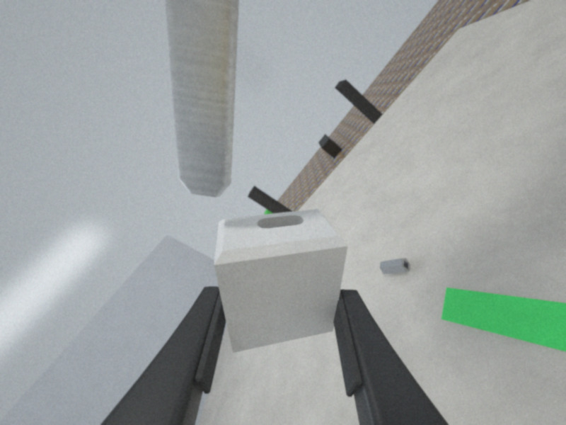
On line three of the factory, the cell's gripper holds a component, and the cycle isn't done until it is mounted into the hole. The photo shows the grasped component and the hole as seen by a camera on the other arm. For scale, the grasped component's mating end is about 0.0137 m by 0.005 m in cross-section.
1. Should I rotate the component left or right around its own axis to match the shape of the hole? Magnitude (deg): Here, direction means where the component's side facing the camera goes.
Right, 12 degrees
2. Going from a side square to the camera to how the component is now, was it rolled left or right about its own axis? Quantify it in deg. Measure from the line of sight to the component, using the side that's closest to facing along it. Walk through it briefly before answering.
Across its leading end, its midline runs from (190, 191) to (220, 195)
Square to the camera, that would run from (189, 193) to (220, 193)
So it's rolled about 19° left
Answer: Left, 19 degrees
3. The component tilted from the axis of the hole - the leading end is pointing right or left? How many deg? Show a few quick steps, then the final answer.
Leading end at (205, 193)
30 mm back along its center line: (203, 63)
If it were straight, that would be at (178, 60)
The difference has a component of 24.5 px right
At about 5.03 px/mm, that's 24.5 / 5.03 = 4.9 mm
Its rear end leans asin(4.9 / 30) = 9° that way, so its leading end points left
Answer: Left, 9 degrees
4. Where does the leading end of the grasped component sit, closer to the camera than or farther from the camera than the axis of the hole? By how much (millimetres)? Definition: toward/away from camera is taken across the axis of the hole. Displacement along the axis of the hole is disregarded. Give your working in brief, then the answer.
Leading end at (205, 193), hole at (280, 221)
Gap along the axis ≈ 11.9 mm
Pushed straight in, it lands at (212, 229)
Its miss has a component of 0.6 px closer to the camera
Scale that way ≈ 1.68 px/mm
Offset = 0.6 / 1.68 = 0.4 mm
Answer: Closer, 0.4 mm
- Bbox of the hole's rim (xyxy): [257, 215, 303, 228]
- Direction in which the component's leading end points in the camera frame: [-0.15, 0.88, 0.46]
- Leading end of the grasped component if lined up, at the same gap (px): (280, 186)
